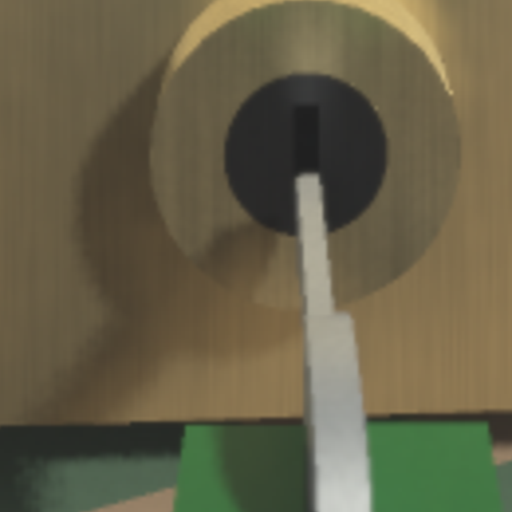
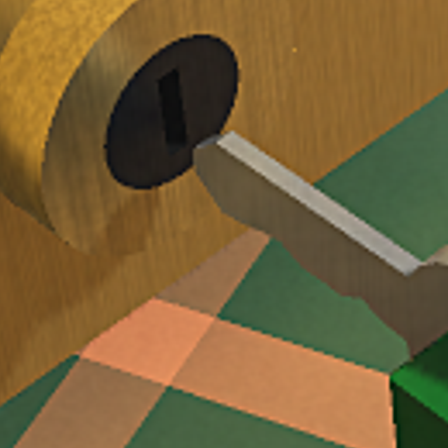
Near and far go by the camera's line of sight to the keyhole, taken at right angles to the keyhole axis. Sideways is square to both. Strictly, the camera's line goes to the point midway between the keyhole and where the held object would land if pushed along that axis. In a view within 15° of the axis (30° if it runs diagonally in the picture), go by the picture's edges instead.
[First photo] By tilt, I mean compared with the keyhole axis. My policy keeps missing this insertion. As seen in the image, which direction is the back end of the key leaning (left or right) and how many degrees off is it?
Right, 2 degrees
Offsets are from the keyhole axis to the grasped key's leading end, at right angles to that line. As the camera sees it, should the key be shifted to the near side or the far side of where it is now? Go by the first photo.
the near side
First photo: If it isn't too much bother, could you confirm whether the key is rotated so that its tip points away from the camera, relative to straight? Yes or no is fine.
No
